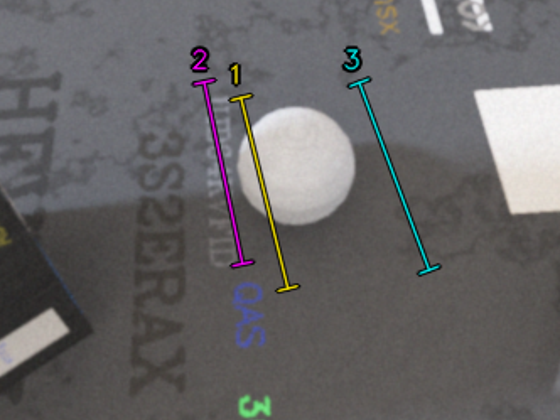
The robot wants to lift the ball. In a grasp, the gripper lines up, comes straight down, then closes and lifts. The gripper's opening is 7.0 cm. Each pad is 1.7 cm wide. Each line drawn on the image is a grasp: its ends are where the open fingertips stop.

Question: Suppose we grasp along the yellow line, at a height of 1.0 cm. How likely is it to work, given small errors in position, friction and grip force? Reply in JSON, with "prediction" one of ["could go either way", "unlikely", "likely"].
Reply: {"prediction": "likely"}
